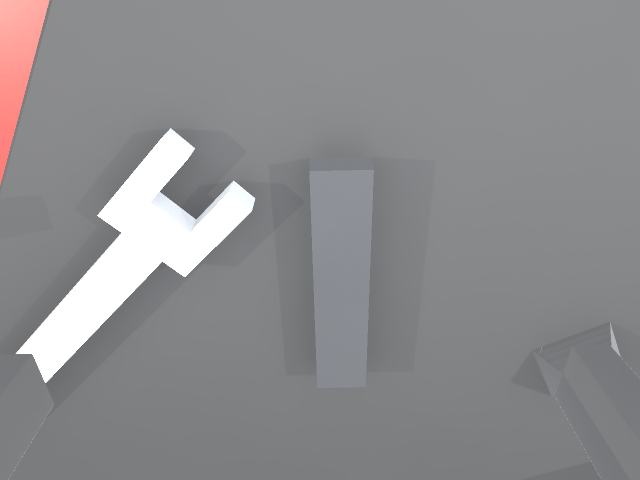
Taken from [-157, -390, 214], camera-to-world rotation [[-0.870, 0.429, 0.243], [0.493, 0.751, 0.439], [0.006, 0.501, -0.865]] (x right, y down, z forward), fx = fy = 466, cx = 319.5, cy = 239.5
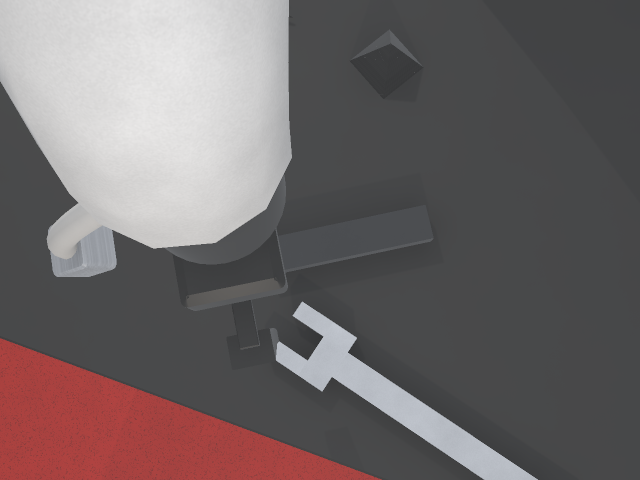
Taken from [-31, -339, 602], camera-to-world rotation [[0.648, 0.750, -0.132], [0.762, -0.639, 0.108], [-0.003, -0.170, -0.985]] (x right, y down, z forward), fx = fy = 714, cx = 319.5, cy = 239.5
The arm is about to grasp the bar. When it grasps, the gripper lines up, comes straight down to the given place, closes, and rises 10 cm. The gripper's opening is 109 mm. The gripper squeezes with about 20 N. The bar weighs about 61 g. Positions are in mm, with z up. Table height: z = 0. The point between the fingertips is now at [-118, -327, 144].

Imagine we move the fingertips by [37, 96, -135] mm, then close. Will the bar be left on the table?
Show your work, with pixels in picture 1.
Open fingertips: [244, 326] and [435, 323]
Their height above the table: 8 mm
Way in: clear.
The fingers overlap it by 8 mm from their tips.
Width at the pads: 28 mm
Once gripped, the pads press on it head-on.
Weight: about 61 g
Center of mass: [340, 285], 28 mm horizontally from the middle of where it's gripped
The pads can hold that.
Answer: No.
